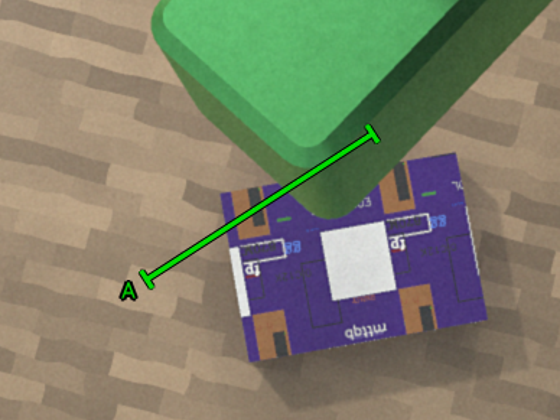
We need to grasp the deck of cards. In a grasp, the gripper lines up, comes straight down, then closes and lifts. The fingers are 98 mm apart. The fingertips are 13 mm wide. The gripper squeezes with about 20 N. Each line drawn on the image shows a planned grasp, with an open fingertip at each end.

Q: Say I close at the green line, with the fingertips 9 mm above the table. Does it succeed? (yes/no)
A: no
